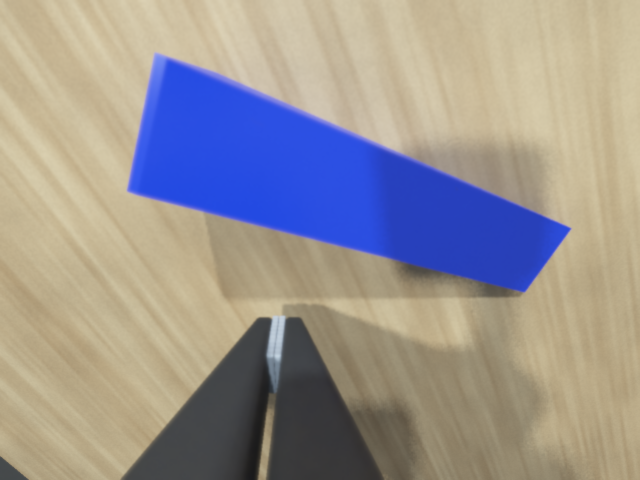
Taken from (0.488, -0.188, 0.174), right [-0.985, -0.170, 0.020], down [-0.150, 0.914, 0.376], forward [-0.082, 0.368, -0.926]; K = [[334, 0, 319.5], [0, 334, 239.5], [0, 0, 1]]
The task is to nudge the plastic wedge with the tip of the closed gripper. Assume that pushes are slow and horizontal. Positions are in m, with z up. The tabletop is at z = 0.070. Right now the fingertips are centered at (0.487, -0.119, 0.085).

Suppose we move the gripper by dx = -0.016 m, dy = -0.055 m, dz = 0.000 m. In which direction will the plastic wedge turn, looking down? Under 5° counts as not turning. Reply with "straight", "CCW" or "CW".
CCW

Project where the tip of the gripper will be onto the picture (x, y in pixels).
(367, 172)

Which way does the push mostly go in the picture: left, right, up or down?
up

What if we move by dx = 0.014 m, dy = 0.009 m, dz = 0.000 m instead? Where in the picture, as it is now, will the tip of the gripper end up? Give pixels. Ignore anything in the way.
(235, 350)

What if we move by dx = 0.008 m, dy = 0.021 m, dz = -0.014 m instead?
(256, 352)
